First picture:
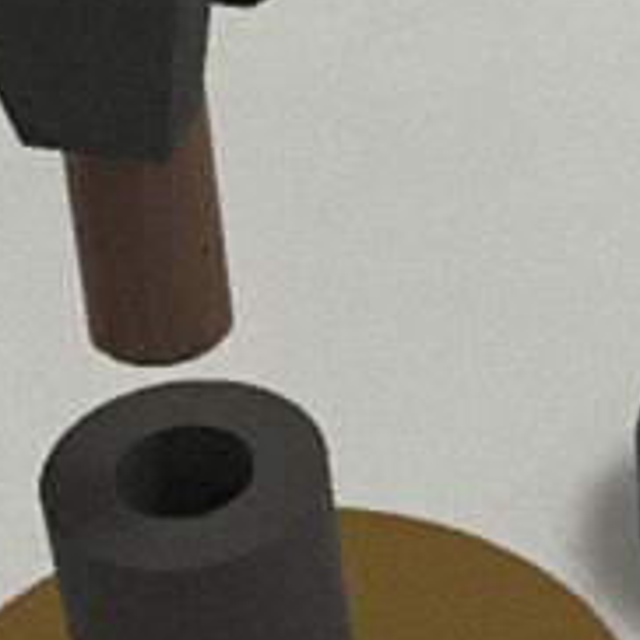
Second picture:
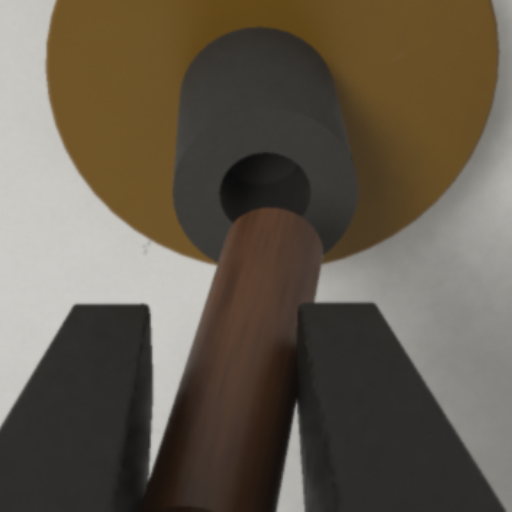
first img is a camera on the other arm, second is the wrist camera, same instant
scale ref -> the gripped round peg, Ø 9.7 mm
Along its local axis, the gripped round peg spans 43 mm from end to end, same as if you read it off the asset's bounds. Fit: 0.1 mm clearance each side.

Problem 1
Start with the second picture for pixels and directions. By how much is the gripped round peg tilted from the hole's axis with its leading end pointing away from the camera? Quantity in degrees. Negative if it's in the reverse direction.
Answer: -2
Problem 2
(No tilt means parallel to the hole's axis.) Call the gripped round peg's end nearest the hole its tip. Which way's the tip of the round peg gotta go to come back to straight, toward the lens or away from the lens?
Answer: Away
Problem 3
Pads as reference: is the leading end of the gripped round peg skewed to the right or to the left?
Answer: Right
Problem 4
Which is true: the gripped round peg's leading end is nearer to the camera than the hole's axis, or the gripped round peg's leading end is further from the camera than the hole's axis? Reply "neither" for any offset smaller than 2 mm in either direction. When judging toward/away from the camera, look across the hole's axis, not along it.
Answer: neither
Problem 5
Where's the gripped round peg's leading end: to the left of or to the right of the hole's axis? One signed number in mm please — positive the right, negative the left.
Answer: +1
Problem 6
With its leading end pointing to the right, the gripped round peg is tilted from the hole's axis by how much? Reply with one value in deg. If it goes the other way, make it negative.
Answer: +10
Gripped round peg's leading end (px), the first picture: [163, 338]
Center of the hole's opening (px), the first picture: [183, 471]
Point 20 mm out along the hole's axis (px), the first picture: [144, 243]
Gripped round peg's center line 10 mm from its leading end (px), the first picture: [145, 205]
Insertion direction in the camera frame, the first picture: [0.05, 0.76, 0.65]
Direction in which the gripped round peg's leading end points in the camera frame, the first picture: [0.06, 0.86, 0.50]
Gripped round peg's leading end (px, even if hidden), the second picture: [274, 245]
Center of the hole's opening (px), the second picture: [265, 194]
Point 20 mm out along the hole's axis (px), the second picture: [272, 288]
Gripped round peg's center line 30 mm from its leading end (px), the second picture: [224, 447]
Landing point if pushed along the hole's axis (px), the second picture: [269, 190]
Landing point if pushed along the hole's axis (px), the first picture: [187, 477]
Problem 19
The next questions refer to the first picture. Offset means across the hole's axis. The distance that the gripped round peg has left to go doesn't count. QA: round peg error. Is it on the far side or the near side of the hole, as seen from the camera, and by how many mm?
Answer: Near side, 1 mm
